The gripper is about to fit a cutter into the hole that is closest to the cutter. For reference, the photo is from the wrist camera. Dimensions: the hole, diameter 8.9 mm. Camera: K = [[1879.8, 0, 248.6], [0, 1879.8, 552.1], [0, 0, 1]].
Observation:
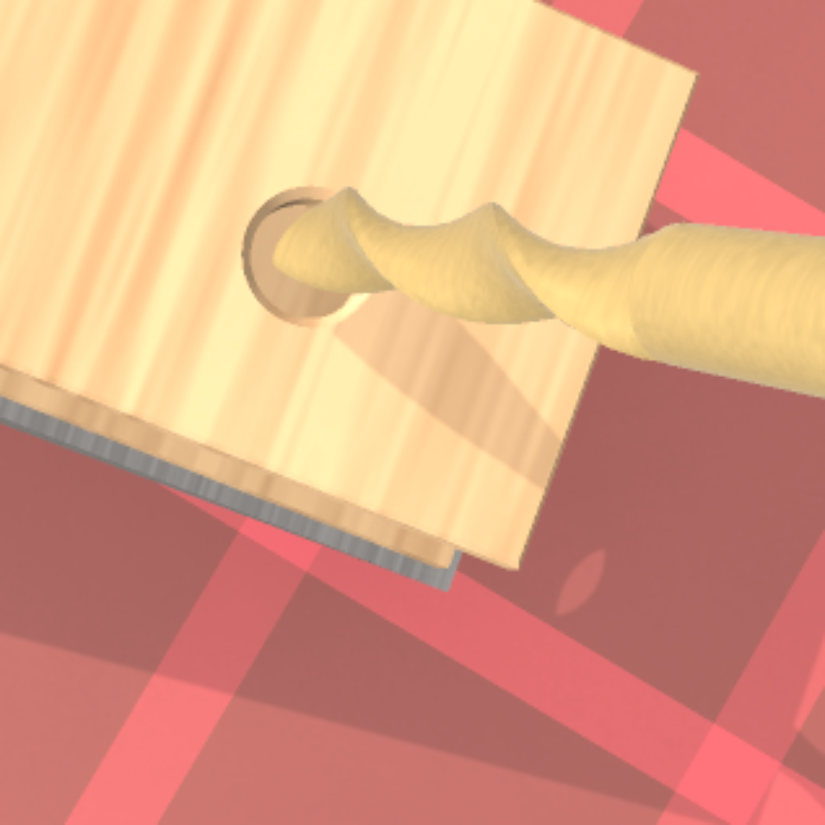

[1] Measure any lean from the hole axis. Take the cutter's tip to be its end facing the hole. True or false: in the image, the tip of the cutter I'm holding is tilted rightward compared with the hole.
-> False
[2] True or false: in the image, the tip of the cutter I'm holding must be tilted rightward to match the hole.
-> True
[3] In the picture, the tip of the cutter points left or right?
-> left
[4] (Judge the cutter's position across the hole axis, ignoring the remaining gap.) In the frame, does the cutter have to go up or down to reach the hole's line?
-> It has to go down in the frame.
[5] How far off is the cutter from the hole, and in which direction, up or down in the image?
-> 1 mm up
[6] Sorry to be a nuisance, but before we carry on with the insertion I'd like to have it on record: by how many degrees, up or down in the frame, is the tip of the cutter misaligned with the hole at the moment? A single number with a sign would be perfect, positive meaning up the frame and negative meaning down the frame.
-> +13°
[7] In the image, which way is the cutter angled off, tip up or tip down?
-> Tip up
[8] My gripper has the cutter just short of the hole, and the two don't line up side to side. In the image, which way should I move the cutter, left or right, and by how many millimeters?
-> Right, 1 mm
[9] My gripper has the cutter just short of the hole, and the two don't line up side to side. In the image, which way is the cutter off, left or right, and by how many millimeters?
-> Left, 1 mm
